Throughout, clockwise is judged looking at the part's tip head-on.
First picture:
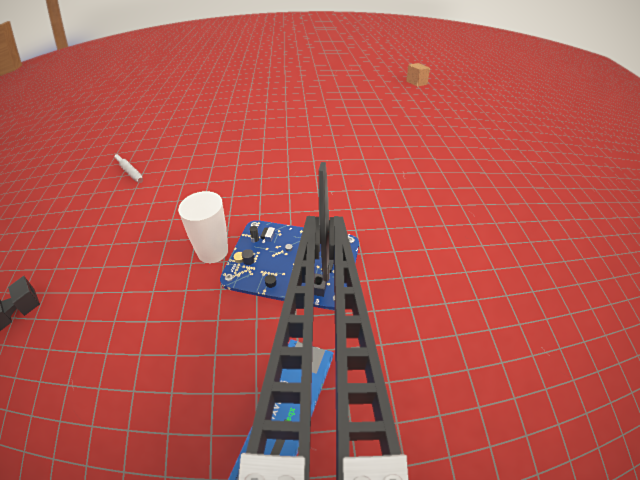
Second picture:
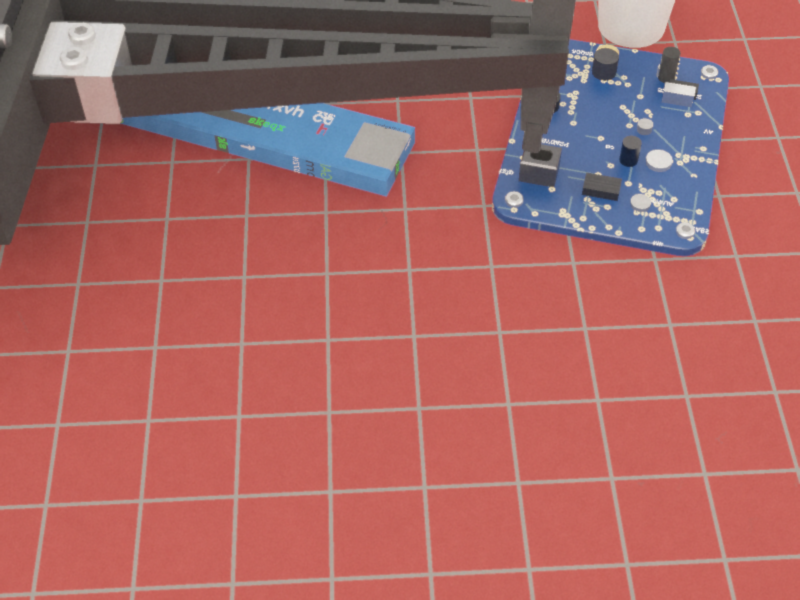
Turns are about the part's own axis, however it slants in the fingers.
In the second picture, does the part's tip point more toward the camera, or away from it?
Away

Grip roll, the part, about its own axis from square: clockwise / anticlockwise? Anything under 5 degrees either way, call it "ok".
Anticlockwise
